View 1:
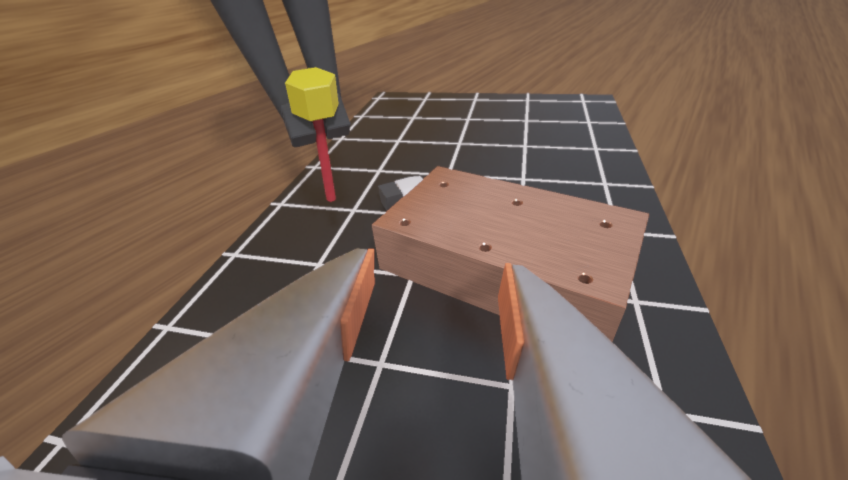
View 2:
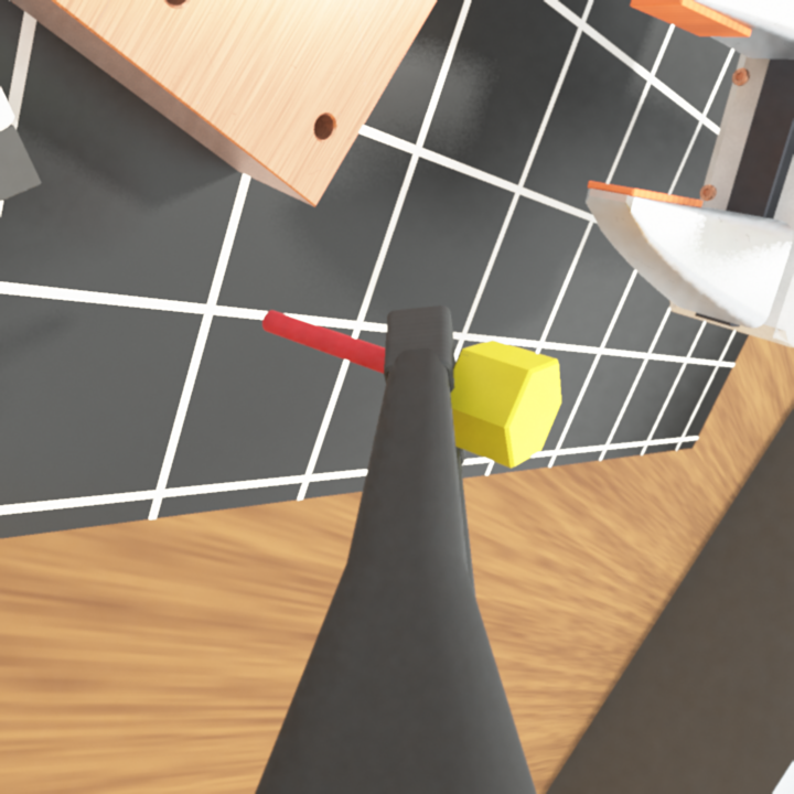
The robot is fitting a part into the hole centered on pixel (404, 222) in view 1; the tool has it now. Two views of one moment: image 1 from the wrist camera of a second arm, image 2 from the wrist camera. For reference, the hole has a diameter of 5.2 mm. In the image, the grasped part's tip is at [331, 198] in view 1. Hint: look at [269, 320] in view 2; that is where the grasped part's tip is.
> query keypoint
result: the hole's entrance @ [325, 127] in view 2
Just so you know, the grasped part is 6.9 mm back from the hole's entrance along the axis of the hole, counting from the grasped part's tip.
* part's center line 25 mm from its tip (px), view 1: [324, 158]
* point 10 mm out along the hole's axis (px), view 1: [402, 205]
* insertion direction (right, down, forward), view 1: [0.06, 0.78, 0.62]
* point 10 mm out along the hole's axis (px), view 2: [356, 139]
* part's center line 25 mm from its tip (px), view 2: [361, 352]
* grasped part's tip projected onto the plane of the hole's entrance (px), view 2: [250, 308]
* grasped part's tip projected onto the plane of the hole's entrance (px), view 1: [334, 210]

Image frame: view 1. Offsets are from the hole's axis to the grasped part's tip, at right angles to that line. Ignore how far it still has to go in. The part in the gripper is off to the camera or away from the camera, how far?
Away from the camera, 22.0 mm.

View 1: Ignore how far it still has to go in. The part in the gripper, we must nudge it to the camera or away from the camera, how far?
To the camera, 22.0 mm.

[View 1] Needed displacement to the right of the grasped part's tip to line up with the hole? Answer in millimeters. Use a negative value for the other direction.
33.8

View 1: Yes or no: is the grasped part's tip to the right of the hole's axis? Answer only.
no

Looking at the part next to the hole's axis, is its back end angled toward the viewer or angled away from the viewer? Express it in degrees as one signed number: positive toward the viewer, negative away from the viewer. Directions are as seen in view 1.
10

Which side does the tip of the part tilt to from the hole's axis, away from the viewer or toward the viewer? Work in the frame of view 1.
away

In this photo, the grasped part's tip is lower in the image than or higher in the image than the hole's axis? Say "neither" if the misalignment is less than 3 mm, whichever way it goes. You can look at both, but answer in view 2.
lower

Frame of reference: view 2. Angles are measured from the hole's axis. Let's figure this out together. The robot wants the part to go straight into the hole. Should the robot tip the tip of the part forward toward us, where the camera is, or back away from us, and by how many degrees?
Back away from us, 6 degrees.

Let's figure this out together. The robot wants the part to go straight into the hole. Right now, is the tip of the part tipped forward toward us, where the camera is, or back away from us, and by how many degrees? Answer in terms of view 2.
Forward toward us, 6 degrees.
